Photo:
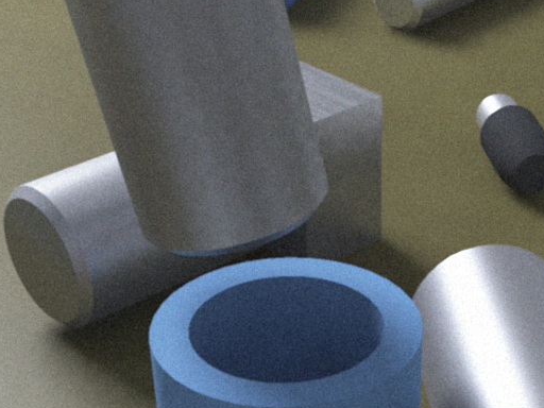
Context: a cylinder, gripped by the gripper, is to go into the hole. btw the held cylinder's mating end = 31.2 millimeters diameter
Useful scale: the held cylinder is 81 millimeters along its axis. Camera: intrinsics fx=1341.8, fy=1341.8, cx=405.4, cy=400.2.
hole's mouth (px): [286, 326]
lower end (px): [237, 215]
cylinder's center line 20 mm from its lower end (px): [204, 99]
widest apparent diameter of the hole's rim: 195 px
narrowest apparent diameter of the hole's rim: 106 px
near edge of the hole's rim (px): [291, 382]
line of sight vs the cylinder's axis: 67°
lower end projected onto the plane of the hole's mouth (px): [242, 284]
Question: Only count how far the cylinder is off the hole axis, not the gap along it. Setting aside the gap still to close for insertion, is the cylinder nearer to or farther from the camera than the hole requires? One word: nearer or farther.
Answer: farther
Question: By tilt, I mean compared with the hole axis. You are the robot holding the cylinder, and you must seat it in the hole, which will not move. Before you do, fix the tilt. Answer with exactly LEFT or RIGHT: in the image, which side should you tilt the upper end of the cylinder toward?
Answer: RIGHT
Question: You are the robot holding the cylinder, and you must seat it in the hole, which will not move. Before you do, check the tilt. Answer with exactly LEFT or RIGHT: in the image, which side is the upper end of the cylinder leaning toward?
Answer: LEFT
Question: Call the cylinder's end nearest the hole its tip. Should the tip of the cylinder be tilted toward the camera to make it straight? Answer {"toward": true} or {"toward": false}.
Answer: {"toward": false}
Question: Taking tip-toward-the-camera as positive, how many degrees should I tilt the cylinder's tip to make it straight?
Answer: -4 degrees
